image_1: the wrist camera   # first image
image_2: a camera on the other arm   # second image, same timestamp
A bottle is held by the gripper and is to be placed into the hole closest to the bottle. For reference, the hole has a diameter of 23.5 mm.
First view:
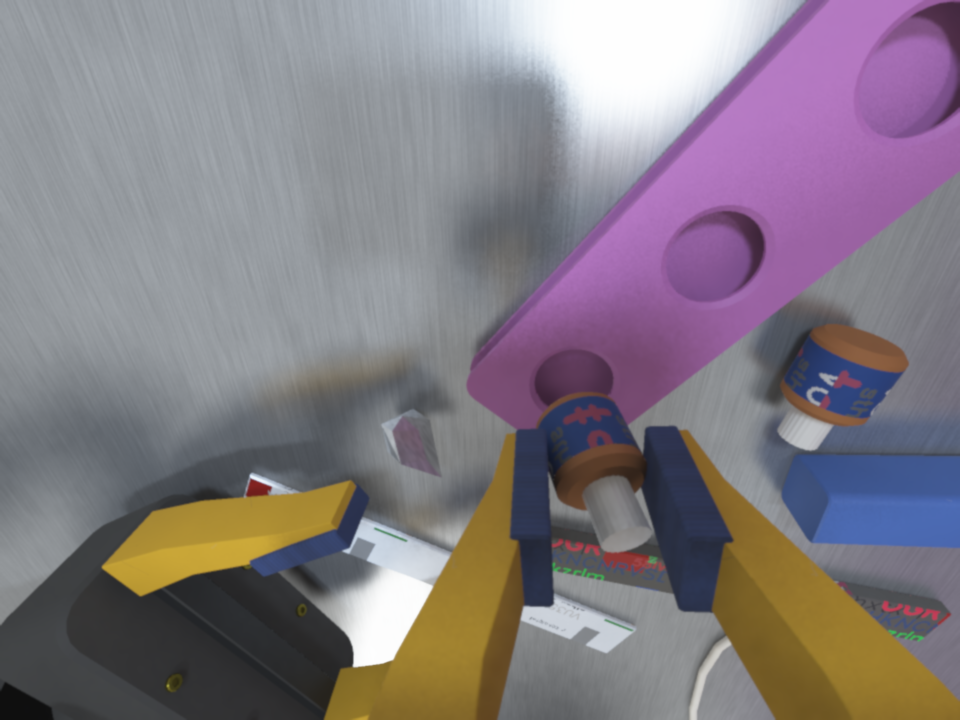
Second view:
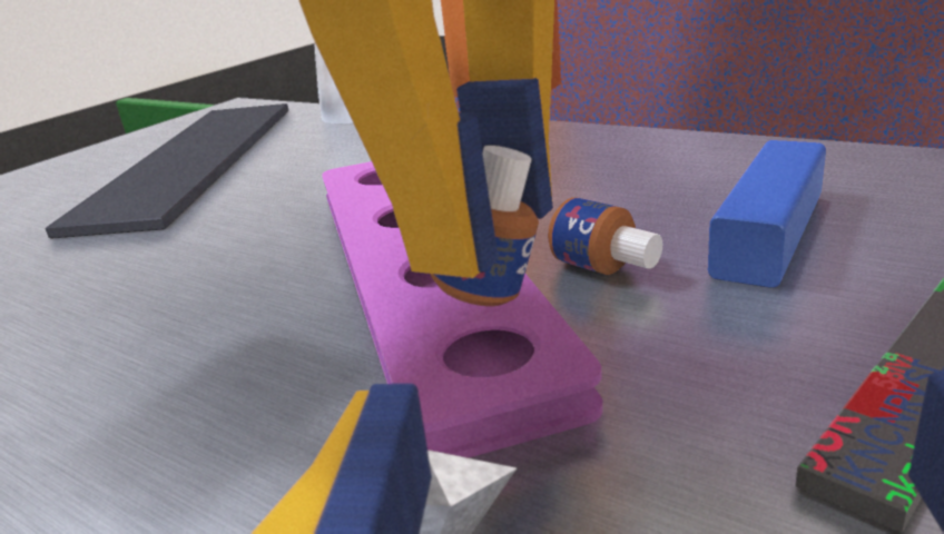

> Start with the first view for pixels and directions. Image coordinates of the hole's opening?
(574, 385)

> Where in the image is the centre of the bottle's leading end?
(574, 415)

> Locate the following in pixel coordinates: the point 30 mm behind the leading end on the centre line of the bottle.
(618, 520)

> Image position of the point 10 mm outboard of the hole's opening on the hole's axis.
(576, 405)

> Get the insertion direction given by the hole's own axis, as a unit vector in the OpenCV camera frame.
[0.10, -0.49, 0.87]

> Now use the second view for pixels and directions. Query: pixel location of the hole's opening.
(487, 346)

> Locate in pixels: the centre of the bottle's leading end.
(473, 289)

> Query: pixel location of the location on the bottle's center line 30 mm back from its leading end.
(503, 171)

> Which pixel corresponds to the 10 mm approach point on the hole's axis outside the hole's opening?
(483, 312)

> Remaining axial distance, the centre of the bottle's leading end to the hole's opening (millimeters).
16.9 mm

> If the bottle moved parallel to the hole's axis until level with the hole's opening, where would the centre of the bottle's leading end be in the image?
(480, 348)

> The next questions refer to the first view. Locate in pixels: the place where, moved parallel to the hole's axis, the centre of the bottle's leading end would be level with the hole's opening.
(569, 381)

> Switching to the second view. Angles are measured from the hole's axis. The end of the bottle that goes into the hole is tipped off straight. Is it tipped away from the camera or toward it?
toward

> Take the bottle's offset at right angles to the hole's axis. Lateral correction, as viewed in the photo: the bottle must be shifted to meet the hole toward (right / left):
Right

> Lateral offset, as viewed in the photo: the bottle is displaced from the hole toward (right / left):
Left

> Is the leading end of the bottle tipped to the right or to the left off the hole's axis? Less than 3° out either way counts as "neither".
Left

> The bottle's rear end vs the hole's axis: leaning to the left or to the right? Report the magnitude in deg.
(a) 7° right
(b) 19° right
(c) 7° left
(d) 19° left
b

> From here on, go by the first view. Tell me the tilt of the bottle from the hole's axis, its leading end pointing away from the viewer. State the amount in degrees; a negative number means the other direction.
-16

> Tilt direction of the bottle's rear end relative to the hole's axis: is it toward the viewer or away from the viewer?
Away

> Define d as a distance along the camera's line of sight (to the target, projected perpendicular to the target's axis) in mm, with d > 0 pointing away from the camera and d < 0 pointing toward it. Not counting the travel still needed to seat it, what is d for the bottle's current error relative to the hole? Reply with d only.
-1.6

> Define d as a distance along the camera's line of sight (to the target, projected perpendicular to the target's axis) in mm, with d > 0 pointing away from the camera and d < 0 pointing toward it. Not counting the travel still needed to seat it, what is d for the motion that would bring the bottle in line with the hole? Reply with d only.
1.6
